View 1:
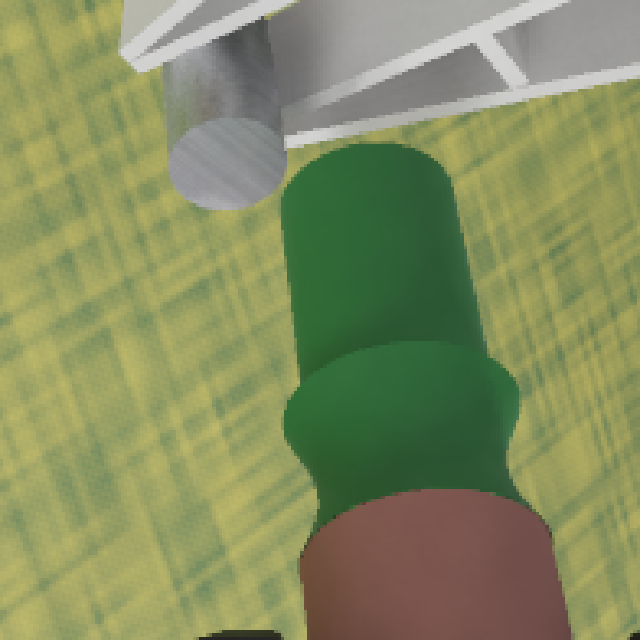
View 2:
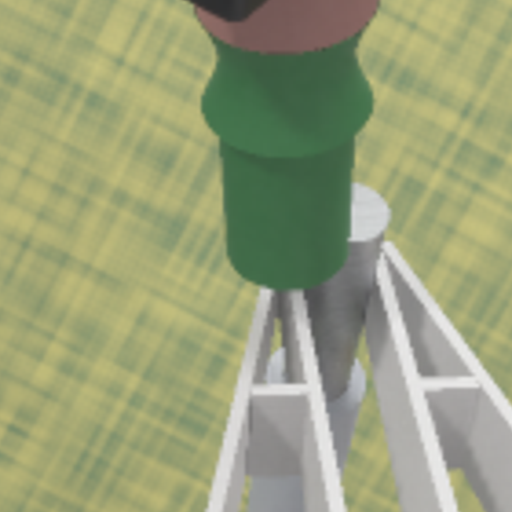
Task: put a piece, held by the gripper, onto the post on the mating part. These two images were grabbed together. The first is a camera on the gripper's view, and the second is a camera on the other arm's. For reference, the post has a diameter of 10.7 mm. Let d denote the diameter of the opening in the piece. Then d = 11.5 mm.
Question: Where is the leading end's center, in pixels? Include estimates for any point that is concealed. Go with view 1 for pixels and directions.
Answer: [365, 201]
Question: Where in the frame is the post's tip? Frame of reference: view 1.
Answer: [227, 164]
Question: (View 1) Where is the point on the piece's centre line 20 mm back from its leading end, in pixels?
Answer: [395, 380]
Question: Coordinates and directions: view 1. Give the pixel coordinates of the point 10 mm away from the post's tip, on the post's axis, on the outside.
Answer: [236, 239]
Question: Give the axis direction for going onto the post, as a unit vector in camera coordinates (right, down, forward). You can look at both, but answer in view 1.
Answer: [0.00, -0.67, 0.75]
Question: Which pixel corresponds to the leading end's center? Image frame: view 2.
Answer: [287, 247]
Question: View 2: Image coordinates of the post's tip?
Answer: [348, 211]
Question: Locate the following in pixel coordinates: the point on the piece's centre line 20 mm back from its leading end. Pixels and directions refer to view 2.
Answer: [286, 125]
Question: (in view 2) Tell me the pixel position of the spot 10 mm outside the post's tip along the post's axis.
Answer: [359, 157]
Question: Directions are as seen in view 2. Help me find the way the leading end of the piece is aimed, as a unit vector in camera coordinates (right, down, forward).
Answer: [0.09, 0.66, 0.74]
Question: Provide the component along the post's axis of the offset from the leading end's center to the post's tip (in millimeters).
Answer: 3
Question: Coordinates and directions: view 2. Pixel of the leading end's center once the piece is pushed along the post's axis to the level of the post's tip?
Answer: [285, 261]
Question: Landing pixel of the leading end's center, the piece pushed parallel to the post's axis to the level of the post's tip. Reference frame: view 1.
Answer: [361, 181]
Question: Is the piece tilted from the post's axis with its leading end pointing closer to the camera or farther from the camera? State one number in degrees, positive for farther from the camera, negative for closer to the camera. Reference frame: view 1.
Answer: -6.2
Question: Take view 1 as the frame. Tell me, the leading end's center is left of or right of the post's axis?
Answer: right
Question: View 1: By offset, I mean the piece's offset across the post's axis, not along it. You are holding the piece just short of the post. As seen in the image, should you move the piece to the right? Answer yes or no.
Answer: No
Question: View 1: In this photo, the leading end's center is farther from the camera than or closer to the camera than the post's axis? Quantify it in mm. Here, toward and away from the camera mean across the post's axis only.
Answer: 4 mm farther
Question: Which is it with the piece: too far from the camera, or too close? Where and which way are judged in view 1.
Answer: Too far from the camera, 4 mm.
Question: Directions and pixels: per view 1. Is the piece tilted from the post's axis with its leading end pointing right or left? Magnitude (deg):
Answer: 0.9° right
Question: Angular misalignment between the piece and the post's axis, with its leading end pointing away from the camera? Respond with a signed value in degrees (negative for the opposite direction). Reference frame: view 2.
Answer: -2.3
